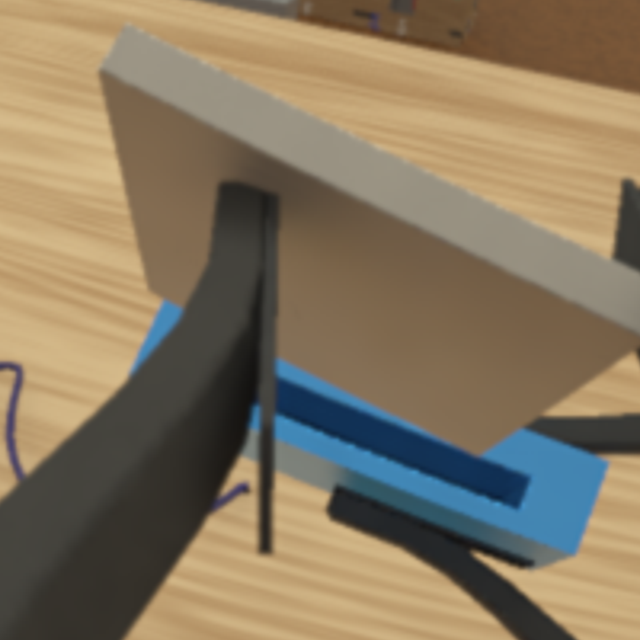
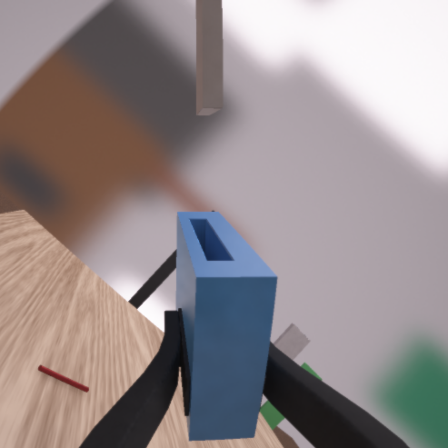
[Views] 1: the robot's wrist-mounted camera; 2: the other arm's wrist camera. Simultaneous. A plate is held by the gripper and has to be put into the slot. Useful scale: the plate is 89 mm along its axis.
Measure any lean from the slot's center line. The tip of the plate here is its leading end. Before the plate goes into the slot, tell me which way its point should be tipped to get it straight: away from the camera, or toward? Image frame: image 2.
Toward
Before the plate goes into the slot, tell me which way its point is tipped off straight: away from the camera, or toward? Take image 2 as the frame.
Away
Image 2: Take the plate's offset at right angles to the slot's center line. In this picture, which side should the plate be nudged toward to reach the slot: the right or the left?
It should be nudged toward the right.
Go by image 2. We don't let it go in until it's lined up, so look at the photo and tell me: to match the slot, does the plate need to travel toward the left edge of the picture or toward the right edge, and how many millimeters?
Toward the right edge, 0.7 mm
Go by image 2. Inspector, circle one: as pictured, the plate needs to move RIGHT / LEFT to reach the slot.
Right
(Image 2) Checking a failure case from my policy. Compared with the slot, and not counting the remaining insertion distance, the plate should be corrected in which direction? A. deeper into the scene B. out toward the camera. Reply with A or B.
B
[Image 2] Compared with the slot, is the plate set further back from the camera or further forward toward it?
Further back
